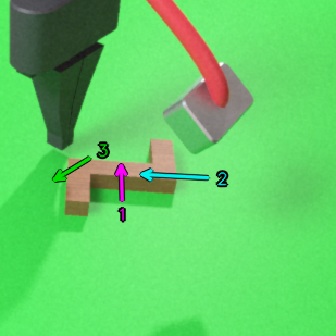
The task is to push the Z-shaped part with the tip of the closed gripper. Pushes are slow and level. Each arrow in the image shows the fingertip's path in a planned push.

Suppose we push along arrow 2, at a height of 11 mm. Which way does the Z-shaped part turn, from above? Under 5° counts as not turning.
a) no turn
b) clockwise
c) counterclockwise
a
